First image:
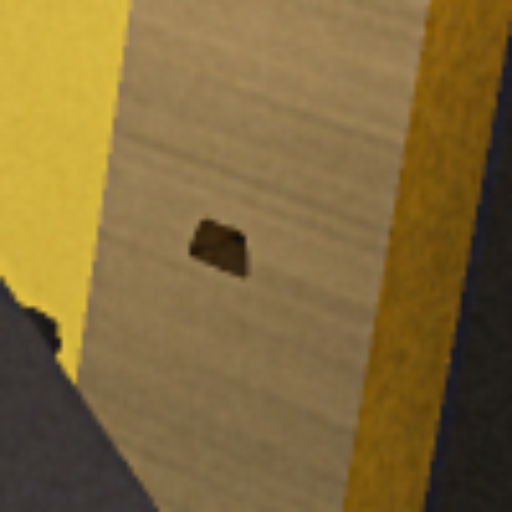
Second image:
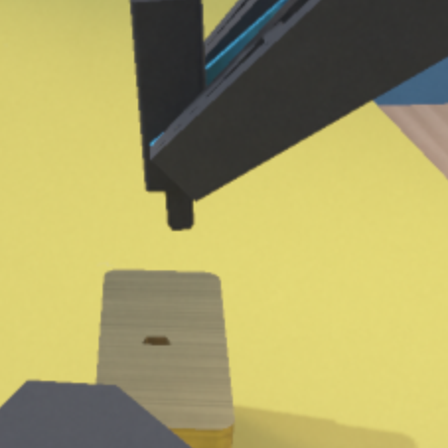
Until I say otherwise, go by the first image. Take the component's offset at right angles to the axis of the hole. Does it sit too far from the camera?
No.
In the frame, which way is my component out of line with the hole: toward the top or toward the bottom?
bottom
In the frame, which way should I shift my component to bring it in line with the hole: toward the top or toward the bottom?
top
